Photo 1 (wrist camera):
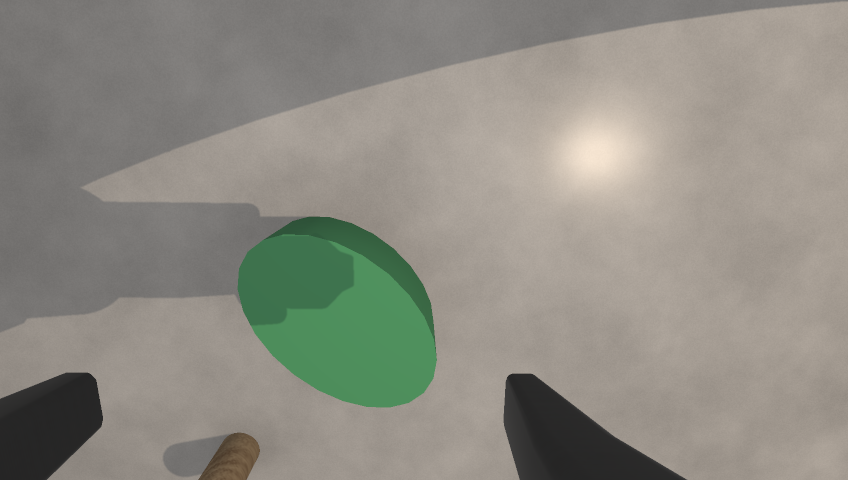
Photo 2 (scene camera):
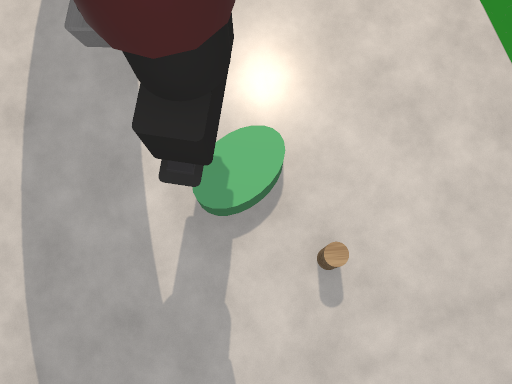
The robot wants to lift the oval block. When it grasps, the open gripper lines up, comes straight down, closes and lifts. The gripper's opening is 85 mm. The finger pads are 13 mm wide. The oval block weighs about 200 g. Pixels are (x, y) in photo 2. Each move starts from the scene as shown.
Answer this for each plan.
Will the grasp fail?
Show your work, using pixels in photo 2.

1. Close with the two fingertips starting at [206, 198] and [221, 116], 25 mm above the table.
Way in: a finger hits the oval block at [200, 194].
Answer: Yes

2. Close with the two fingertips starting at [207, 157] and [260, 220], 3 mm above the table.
Way in: clear.
The fingers overlap it by 41 mm from their tips.
Width at the pads: 64 mm
Once gripped, the pads press on it about 5° from head-on.
Weight: about 200 g
Center of mass: [239, 171], 14 mm horizontally from the middle of where it's gripped
The pads can hold that.
Answer: No

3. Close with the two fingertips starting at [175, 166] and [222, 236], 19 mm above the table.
Way in: clear.
The fingers overlap it by 25 mm from their tips.
They only catch its edge, so the first finger pushes it aside.
Answer: Yes
